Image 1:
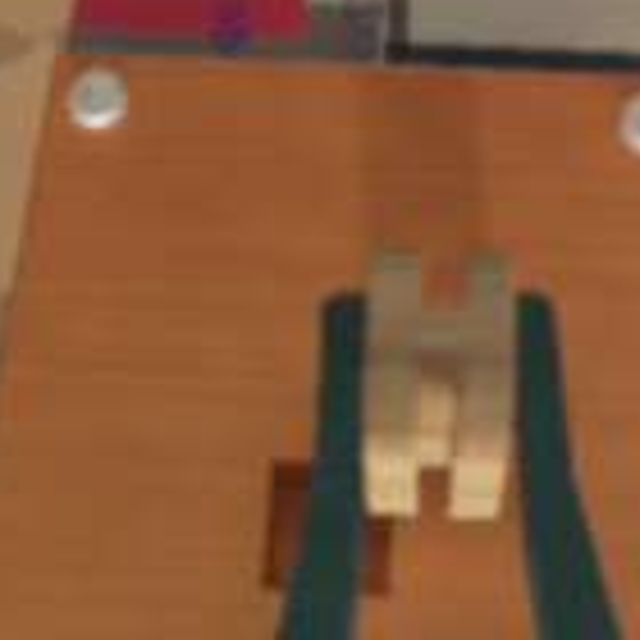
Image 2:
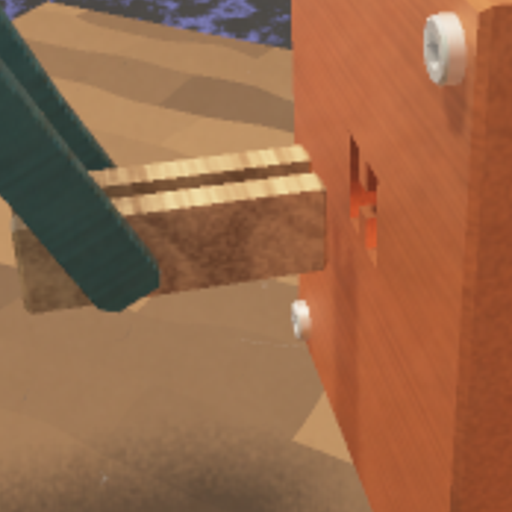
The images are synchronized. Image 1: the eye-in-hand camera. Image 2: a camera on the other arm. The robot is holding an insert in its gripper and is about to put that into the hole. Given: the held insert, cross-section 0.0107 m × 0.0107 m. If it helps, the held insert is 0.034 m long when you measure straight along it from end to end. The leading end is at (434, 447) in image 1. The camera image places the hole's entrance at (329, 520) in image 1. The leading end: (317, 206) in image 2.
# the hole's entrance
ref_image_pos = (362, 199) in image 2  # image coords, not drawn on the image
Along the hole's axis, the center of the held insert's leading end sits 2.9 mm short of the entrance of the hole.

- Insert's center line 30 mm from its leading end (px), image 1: (440, 338)
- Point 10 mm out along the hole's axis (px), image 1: (326, 491)
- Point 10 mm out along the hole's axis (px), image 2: (271, 211)
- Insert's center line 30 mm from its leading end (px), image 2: (52, 242)
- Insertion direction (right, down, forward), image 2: [0.96, -0.13, 0.23]
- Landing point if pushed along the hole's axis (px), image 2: (341, 203)
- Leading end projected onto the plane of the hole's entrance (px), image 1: (434, 456)

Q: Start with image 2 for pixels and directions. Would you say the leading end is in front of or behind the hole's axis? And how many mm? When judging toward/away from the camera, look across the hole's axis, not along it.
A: Behind, 10.4 mm

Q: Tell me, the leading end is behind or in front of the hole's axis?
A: Behind

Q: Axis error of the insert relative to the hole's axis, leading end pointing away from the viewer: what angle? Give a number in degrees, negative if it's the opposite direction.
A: 0

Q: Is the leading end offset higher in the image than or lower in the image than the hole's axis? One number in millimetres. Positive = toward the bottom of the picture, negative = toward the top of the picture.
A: 0.1

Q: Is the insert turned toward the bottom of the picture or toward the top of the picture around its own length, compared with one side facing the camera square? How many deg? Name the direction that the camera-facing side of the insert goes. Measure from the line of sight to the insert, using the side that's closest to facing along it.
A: Down, 31 degrees

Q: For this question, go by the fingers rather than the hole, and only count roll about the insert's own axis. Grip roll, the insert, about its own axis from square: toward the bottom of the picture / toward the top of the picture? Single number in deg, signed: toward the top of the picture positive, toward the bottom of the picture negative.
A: -3
